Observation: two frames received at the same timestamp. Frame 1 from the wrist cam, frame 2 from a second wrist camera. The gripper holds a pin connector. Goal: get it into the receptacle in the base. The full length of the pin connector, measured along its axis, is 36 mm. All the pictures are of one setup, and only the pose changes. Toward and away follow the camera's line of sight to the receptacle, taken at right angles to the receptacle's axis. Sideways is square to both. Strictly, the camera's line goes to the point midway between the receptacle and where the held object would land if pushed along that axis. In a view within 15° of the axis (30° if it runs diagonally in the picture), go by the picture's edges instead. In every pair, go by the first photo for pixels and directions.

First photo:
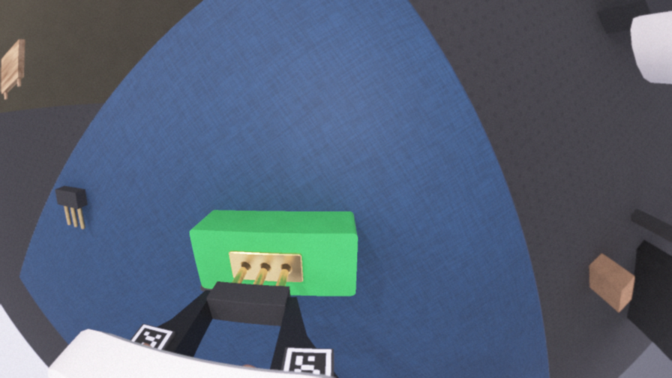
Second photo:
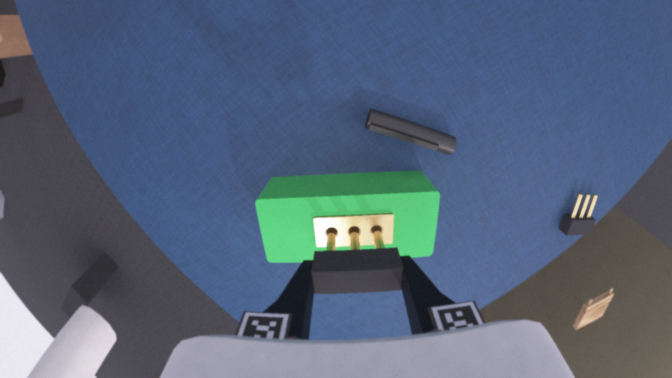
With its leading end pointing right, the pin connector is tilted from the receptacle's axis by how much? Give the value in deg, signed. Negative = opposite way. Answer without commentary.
0
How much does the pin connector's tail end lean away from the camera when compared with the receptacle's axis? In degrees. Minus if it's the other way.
0
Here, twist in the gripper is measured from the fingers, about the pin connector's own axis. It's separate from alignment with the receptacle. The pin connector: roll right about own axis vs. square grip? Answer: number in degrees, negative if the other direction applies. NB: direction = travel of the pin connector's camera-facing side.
0
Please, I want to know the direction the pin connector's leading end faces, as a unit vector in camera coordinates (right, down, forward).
[0.00, -0.27, 0.96]

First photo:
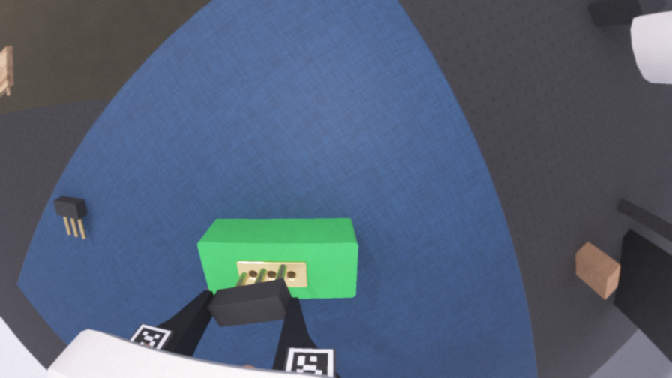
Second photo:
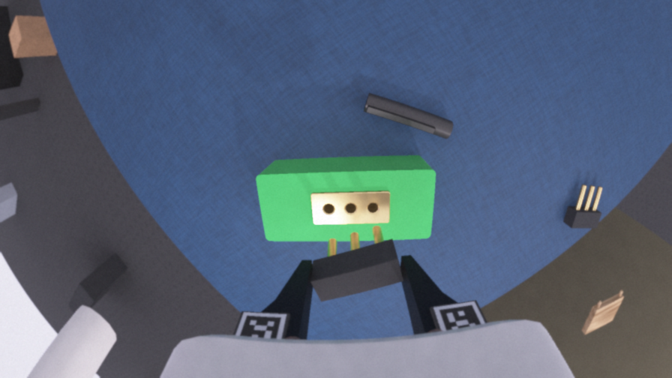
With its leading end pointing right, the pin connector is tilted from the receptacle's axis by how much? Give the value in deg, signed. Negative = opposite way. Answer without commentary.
4
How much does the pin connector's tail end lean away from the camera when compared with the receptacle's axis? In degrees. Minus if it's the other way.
-2
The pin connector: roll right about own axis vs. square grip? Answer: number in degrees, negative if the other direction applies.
-16
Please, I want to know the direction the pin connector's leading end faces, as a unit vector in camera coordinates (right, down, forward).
[0.00, -0.27, 0.96]

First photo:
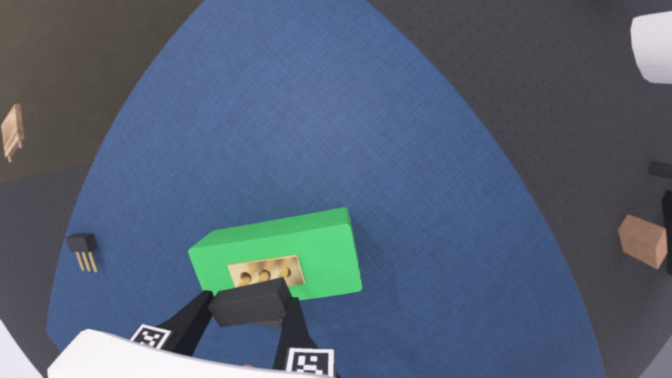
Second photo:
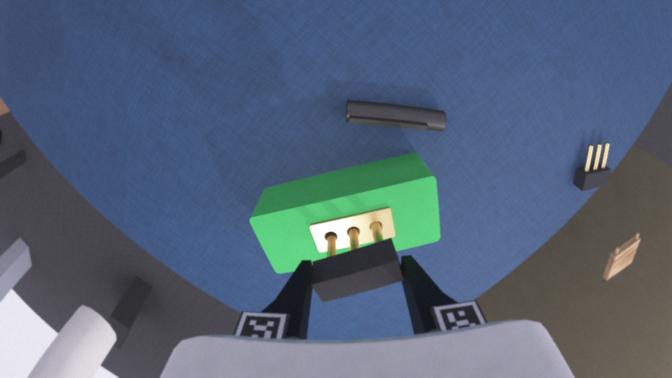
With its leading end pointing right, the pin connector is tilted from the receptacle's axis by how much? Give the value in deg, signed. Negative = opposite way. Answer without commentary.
0
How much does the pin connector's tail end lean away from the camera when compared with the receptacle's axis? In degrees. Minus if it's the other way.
0
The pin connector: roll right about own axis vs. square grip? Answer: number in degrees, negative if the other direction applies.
-18
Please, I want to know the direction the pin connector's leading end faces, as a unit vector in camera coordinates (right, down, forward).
[0.02, -0.19, 0.98]

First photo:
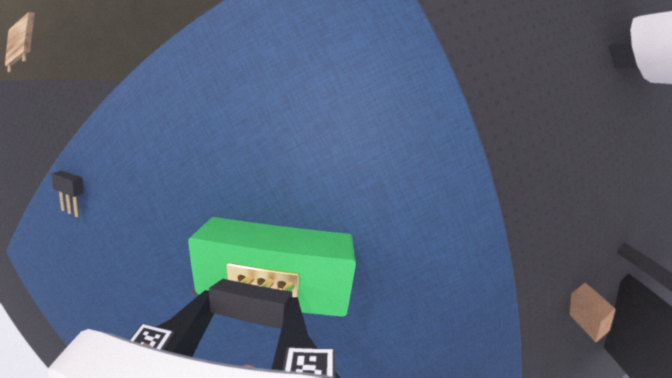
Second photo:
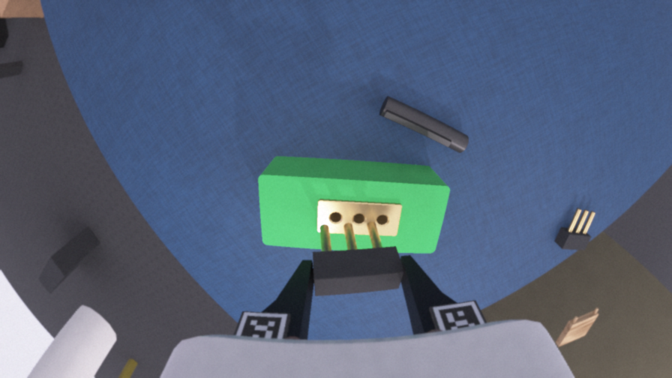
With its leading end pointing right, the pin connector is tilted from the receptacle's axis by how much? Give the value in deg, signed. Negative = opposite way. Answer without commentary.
11
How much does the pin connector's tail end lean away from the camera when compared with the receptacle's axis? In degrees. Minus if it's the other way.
-10
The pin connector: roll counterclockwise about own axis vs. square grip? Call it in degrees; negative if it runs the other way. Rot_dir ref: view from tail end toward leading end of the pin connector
-5
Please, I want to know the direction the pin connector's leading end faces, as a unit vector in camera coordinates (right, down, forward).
[0.10, -0.03, 0.99]
